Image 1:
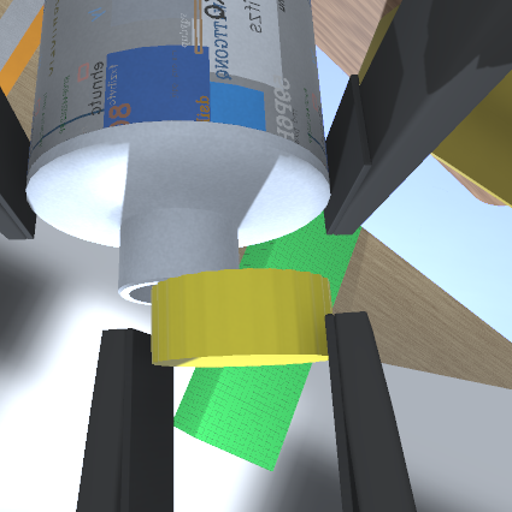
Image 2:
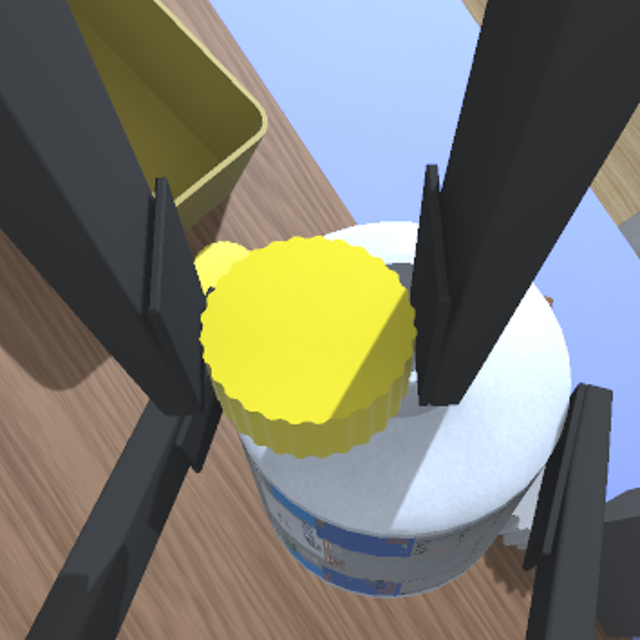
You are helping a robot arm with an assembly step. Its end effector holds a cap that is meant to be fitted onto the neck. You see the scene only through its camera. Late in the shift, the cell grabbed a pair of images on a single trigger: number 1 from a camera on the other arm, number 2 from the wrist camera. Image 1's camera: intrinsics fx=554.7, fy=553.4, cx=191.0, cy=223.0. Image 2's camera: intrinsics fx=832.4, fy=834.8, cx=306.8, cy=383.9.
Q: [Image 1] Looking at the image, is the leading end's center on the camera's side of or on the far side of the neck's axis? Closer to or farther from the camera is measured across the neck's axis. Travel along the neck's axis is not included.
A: Camera's side
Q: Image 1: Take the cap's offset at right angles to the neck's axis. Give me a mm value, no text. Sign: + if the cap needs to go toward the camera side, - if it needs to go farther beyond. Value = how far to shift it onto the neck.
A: -15.3
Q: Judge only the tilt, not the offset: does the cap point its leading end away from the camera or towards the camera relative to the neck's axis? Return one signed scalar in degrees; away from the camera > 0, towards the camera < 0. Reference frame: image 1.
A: -2
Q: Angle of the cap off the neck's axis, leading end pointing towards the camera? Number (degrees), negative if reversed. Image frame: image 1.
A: 2
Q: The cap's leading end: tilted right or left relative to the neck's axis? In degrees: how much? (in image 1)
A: Left, 1 degree
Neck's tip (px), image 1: (179, 294)
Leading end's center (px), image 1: (239, 287)
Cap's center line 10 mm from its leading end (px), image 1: (241, 338)
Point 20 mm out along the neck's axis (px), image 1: (179, 385)
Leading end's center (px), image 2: (311, 365)
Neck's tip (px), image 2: (402, 315)
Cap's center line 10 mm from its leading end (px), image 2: (308, 338)
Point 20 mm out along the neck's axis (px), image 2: (408, 257)
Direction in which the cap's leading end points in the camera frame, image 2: [0.05, 0.44, 0.89]
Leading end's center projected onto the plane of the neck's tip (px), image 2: (312, 371)
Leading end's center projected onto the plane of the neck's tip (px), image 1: (238, 277)
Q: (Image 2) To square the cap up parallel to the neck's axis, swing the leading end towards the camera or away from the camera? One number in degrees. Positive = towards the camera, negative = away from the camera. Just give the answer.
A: -3
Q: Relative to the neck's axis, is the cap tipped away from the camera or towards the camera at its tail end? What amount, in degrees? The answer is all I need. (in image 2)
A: Away, 3 degrees
